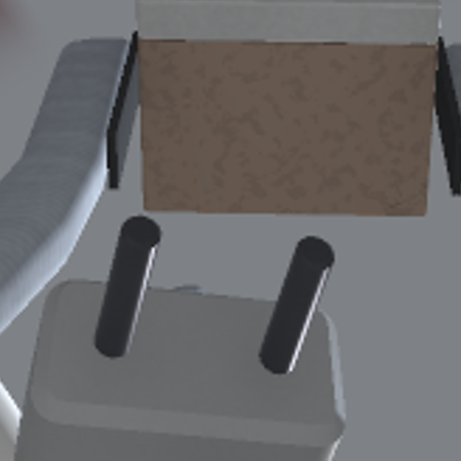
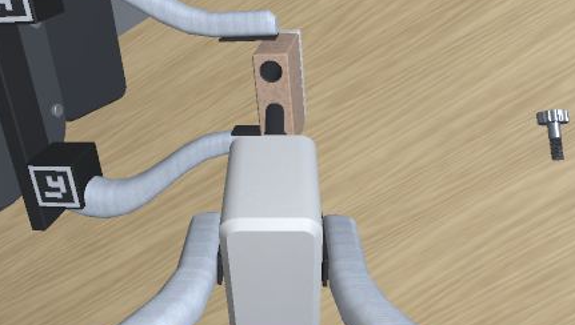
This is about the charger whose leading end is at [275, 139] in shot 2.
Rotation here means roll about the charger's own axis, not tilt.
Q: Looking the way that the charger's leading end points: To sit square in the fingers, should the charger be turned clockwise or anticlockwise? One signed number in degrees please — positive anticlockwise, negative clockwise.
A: -2.4
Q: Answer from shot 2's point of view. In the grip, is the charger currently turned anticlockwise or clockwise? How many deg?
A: 2.4° anticlockwise
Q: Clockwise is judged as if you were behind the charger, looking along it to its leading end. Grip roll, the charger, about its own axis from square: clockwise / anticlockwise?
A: anticlockwise
